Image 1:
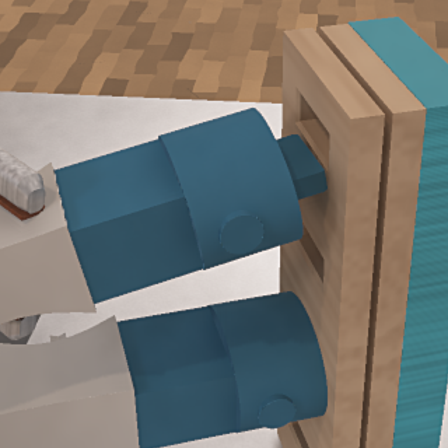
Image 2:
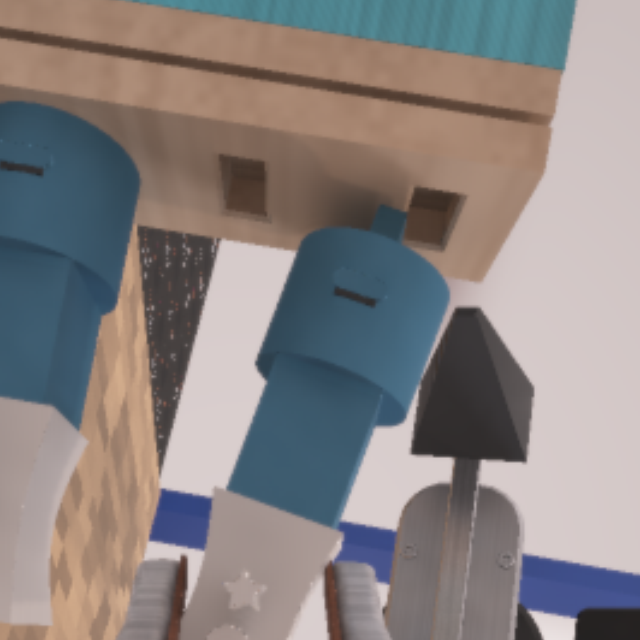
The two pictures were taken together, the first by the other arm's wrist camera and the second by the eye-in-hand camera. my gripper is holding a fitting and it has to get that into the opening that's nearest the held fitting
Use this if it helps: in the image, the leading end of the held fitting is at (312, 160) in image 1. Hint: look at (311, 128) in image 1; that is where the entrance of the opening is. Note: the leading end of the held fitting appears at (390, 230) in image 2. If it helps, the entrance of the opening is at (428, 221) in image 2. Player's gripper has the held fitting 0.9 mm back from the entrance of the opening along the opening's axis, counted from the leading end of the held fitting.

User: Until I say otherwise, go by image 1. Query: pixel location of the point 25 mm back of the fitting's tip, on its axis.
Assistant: (193, 197)
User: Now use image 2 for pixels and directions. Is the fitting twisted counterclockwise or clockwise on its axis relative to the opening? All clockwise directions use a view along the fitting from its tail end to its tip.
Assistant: Counterclockwise
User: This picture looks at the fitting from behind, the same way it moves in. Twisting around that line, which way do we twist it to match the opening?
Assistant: Clockwise.
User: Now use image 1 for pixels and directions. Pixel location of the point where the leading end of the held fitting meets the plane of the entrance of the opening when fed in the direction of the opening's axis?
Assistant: (316, 160)
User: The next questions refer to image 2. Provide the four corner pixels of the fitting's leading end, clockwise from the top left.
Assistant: (380, 203), (407, 212), (399, 255), (375, 247)
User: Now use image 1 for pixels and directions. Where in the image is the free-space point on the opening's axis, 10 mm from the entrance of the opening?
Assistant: (263, 134)
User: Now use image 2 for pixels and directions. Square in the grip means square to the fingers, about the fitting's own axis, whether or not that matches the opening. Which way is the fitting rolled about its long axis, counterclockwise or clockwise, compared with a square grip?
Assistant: Counterclockwise
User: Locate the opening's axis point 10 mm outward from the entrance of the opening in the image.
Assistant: (417, 283)
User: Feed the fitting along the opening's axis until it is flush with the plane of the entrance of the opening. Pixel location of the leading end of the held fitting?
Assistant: (391, 225)
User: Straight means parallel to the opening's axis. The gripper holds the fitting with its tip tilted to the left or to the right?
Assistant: The tip is tilted to the right.
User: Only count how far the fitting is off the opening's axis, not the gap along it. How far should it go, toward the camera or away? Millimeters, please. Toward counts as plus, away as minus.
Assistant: +3.4 mm
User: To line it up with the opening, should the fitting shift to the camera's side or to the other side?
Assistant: the camera's side
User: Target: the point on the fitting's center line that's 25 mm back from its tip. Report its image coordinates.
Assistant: (335, 377)
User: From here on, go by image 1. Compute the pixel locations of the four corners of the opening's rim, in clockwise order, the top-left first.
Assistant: (297, 91), (328, 136), (327, 167), (296, 121)
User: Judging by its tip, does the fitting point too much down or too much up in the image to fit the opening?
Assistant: up
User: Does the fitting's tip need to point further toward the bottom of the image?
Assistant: Yes
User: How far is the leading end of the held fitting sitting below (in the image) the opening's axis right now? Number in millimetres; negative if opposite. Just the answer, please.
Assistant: 6.4
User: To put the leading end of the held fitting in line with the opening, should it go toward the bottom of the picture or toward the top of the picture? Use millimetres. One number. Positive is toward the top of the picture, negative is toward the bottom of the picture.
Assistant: 6.4
